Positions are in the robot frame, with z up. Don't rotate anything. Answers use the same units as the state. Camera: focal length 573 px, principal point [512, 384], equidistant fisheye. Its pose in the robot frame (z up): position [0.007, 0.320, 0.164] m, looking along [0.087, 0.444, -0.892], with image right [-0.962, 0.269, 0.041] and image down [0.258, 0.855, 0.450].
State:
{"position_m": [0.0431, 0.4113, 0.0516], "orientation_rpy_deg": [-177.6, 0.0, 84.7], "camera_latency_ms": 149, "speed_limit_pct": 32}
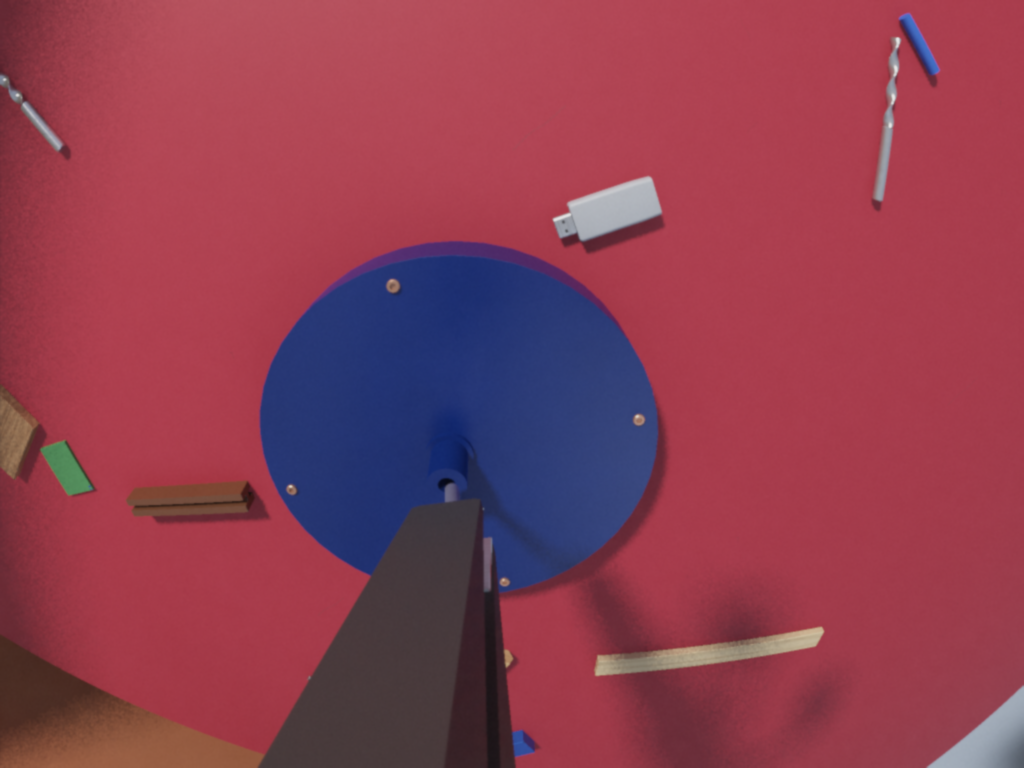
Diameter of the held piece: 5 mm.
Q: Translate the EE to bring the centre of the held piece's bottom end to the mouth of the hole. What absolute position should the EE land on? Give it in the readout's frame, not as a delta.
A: [0.0463, 0.4138, 0.0445]

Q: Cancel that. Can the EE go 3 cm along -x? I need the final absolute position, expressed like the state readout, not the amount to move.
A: [0.0131, 0.4113, 0.0516]
